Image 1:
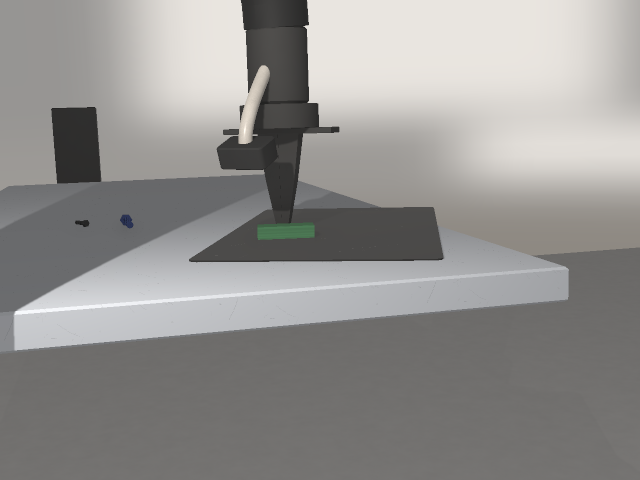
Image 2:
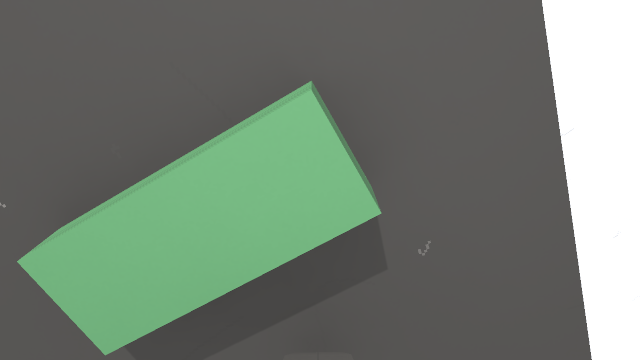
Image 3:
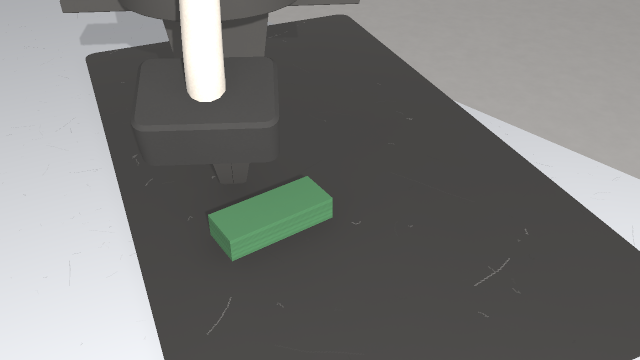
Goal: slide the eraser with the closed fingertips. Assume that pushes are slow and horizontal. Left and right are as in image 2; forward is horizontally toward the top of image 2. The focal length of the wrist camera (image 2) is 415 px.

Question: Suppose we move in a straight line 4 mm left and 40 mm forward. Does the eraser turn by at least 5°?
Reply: Yes

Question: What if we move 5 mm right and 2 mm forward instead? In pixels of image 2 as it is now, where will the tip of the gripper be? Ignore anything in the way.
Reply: [340, 351]
